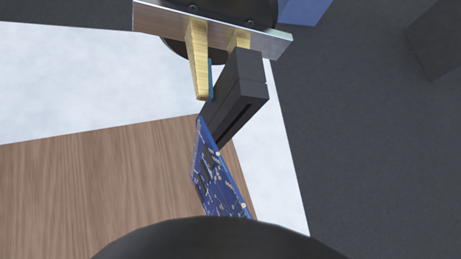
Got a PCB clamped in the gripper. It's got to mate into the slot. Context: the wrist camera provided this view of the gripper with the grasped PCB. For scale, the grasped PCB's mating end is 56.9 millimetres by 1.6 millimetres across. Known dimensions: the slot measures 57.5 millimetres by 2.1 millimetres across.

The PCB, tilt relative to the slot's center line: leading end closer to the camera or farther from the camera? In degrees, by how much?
Farther, 8°

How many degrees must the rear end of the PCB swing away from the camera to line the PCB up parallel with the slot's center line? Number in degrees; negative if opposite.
8

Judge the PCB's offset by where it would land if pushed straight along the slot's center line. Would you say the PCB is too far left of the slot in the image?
Yes

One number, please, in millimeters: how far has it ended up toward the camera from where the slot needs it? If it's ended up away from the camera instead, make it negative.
-7 mm

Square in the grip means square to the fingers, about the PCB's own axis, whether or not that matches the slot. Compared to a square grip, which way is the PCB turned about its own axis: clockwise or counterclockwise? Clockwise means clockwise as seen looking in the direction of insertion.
Clockwise

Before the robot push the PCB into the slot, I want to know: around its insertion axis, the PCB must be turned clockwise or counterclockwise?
Clockwise

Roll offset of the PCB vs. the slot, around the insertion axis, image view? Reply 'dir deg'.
ccw 7

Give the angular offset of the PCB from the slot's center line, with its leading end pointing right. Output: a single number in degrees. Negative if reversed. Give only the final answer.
-20

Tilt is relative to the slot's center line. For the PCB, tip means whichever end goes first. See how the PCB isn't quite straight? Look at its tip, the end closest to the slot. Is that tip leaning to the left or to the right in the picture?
Left

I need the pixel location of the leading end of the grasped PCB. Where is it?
(194, 151)

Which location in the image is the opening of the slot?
(225, 132)

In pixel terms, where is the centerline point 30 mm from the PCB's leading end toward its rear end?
(219, 206)

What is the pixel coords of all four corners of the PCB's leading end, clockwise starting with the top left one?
(197, 117), (201, 116), (192, 173), (189, 174)

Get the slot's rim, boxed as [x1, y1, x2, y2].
[207, 103, 252, 151]

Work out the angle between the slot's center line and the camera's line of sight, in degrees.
67°

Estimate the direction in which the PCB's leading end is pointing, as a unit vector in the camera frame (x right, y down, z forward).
[-0.43, -0.78, 0.45]

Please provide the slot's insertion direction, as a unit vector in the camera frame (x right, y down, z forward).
[-0.09, -0.91, 0.40]

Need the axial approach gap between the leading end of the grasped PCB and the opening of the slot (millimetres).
6 mm

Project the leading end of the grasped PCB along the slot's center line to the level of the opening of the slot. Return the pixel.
(194, 139)
